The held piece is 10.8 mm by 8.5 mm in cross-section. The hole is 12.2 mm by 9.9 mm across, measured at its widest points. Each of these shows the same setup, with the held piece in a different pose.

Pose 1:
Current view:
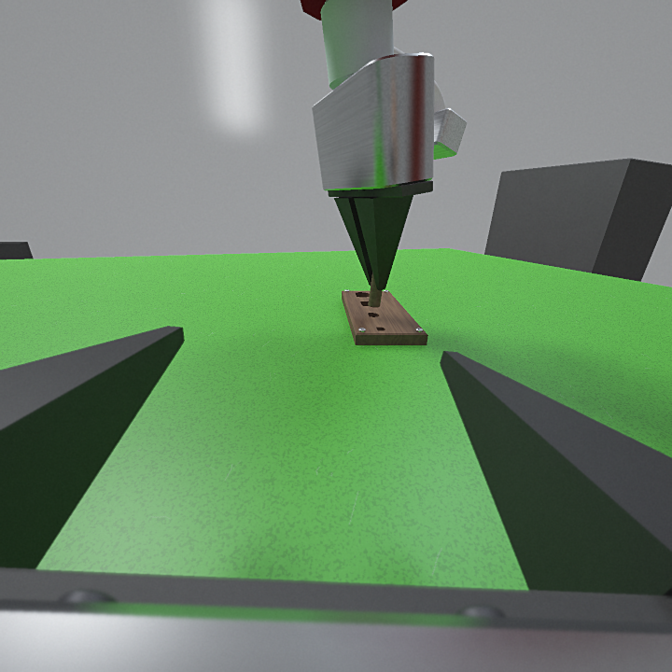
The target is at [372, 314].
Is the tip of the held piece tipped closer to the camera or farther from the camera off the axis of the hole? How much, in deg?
0.8 deg closer
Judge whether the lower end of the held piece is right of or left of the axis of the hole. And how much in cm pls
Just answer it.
0.1 cm right
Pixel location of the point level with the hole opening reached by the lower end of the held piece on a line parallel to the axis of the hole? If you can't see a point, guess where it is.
[372, 316]

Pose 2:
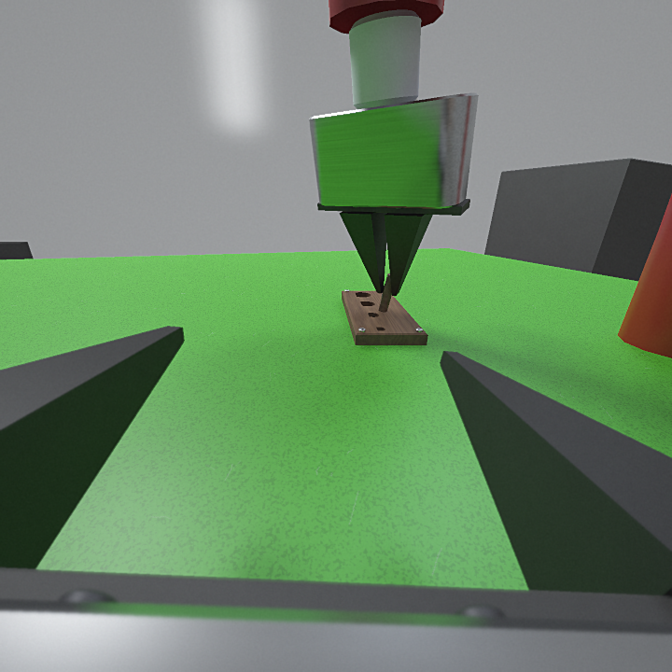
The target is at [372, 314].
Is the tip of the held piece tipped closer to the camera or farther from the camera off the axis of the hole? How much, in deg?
2.2 deg closer
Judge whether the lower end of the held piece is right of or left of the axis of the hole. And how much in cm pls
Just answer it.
0.8 cm right
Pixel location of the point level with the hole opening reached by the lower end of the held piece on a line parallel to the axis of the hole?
[381, 311]

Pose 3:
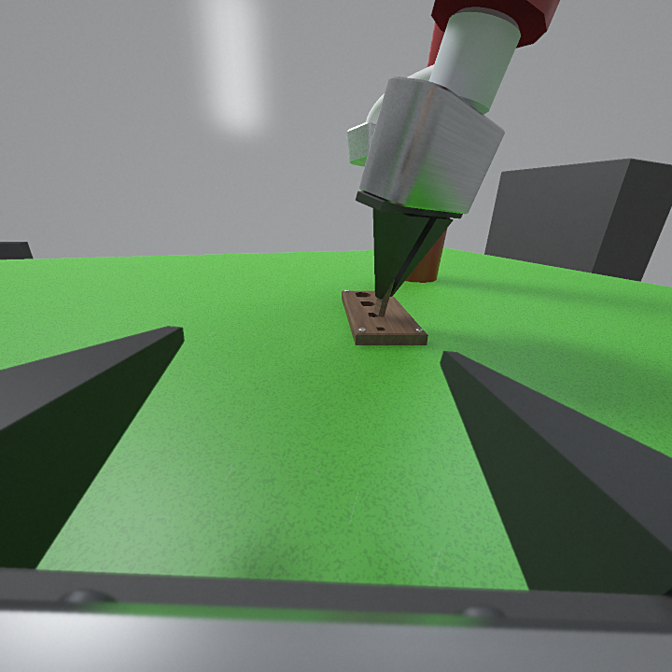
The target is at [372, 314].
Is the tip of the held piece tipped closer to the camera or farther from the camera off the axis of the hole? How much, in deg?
3.4 deg closer
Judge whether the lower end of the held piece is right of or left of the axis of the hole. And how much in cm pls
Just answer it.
0.5 cm right
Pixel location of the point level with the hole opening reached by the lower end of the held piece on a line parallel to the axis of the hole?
[378, 315]

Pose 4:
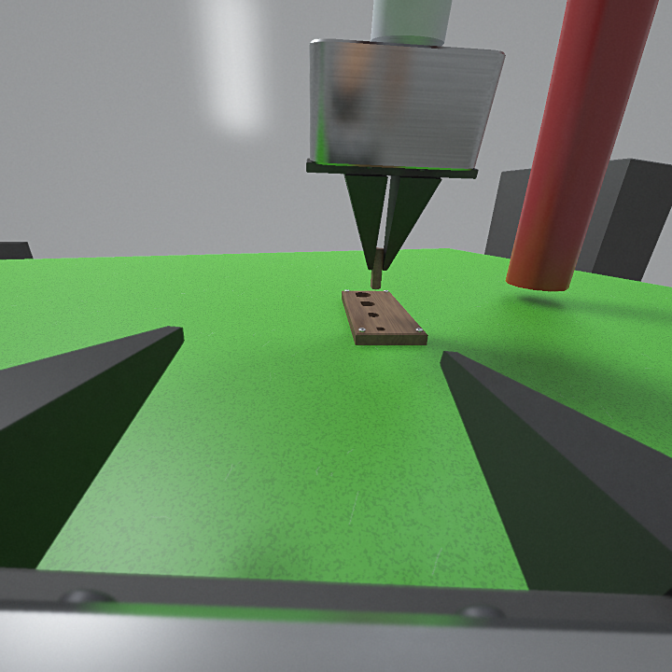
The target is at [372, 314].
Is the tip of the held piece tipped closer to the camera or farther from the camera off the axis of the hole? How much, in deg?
0.0 deg
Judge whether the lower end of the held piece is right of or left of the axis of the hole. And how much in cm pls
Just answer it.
0.0 cm
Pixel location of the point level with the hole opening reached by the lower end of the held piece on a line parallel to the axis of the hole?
[372, 314]

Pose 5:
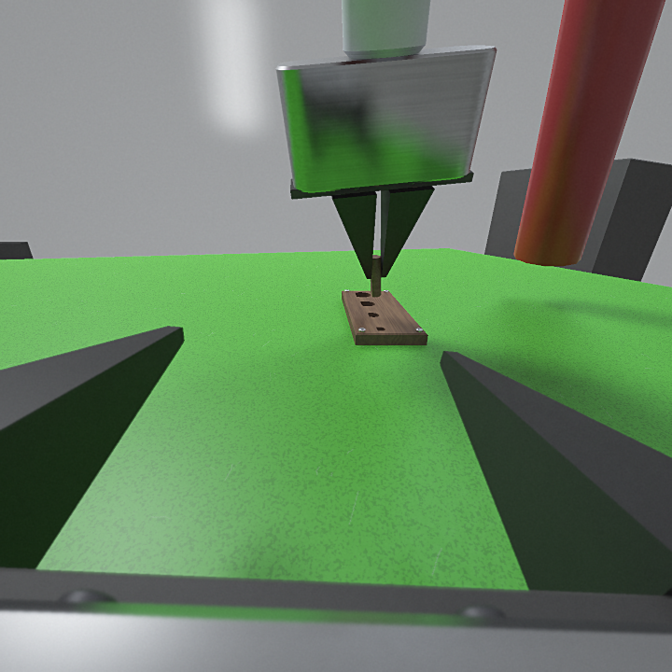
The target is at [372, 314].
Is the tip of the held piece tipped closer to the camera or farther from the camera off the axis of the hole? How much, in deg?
9.3 deg farther
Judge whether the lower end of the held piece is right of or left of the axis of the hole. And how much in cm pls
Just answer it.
0.1 cm right
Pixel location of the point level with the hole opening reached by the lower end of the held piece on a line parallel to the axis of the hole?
[373, 316]

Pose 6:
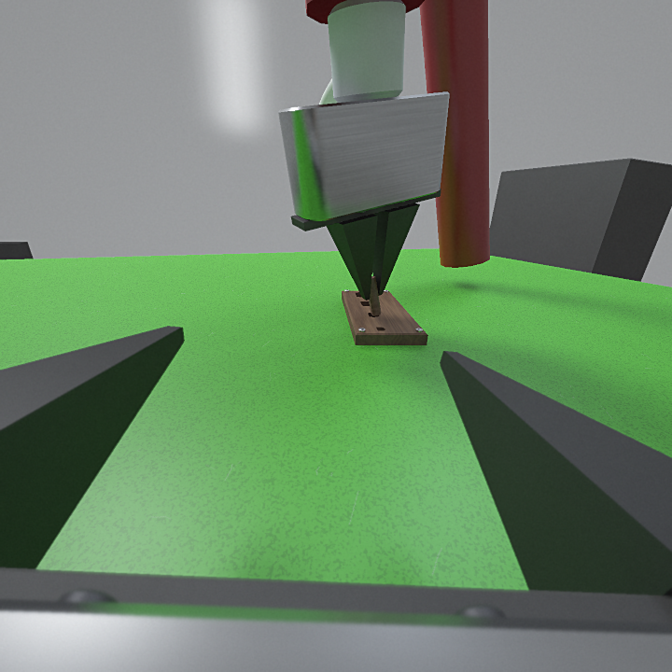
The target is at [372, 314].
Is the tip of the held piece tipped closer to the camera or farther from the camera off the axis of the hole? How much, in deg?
3.1 deg farther
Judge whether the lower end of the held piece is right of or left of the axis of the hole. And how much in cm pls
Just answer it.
0.2 cm right
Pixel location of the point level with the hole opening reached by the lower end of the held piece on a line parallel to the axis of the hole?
[375, 314]

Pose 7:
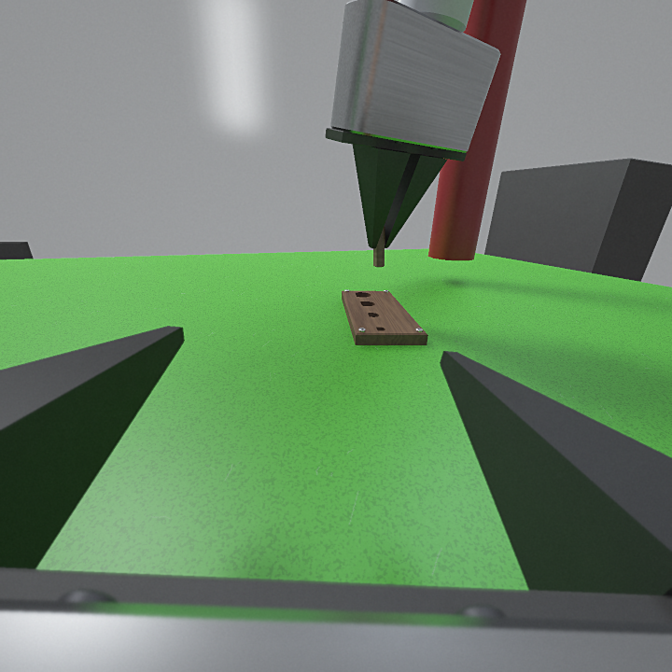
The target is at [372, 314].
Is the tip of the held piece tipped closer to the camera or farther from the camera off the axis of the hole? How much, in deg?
2.0 deg closer
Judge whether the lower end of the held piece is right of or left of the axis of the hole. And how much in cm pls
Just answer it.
0.2 cm right
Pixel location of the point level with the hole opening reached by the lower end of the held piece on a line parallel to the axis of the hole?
[374, 310]

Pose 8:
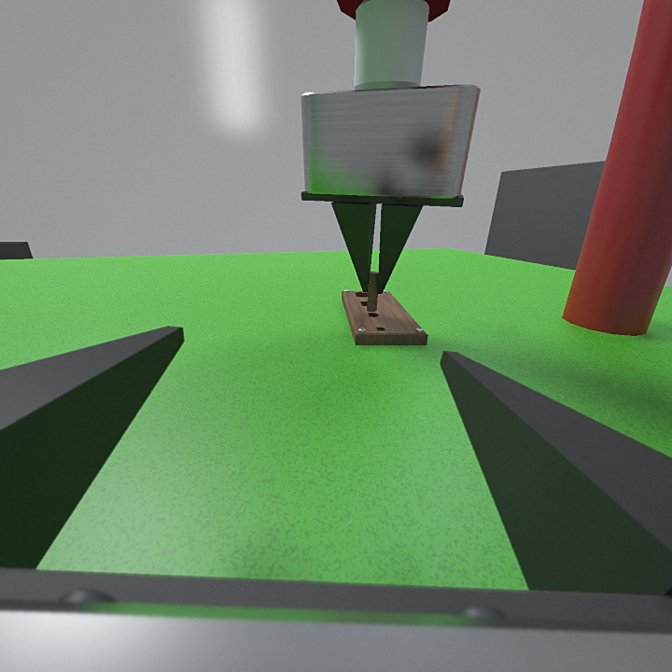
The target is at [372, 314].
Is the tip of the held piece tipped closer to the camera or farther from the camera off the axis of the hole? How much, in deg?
0.9 deg closer
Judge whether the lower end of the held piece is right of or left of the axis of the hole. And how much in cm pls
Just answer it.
0.2 cm left
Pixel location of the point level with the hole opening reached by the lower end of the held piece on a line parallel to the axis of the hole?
[370, 314]
